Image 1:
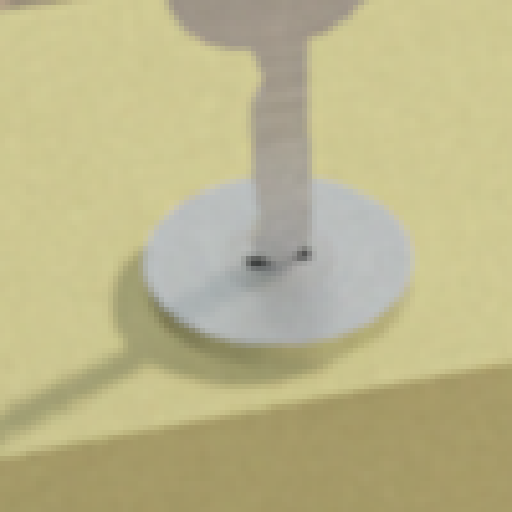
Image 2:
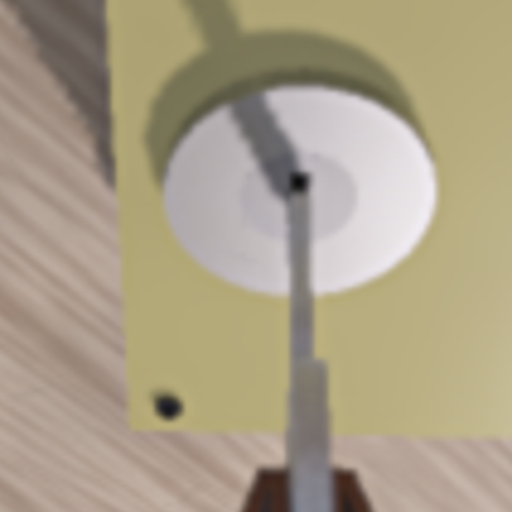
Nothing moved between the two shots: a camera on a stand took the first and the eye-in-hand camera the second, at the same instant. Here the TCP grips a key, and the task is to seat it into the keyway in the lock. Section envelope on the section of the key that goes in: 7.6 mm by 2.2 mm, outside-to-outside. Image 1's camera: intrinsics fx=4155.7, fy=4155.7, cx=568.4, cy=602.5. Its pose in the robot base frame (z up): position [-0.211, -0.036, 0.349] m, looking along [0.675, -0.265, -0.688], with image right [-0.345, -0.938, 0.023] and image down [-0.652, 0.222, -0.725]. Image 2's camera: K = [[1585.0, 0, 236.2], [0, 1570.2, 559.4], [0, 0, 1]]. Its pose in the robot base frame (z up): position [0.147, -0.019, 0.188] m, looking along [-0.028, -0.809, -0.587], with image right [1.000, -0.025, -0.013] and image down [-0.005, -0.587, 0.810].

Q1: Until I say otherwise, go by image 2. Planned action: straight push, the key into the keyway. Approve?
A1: Yes. It's lined up and straight, so slide it straight in.
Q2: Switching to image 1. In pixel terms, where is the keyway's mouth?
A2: (278, 258)
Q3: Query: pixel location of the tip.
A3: (279, 256)
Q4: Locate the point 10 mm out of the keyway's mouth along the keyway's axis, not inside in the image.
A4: (276, 189)
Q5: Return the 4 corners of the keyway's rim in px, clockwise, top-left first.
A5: (243, 257), (309, 245), (314, 258), (248, 270)
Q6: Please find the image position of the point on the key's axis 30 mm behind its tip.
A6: (273, 43)
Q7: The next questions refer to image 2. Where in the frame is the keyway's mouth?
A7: (298, 198)
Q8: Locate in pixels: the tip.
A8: (298, 200)
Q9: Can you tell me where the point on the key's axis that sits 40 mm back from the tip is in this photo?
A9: (304, 469)
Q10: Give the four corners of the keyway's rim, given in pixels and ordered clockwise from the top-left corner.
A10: (289, 171), (311, 172), (307, 224), (286, 224)
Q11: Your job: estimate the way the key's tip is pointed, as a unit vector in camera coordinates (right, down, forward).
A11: [0.01, -0.81, 0.59]
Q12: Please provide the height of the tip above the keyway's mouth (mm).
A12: 0 mm
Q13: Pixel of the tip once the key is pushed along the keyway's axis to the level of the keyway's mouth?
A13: (298, 199)
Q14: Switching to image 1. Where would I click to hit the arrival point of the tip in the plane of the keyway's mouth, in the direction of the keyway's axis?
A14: (279, 257)
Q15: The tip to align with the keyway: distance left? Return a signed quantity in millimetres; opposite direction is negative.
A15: 0
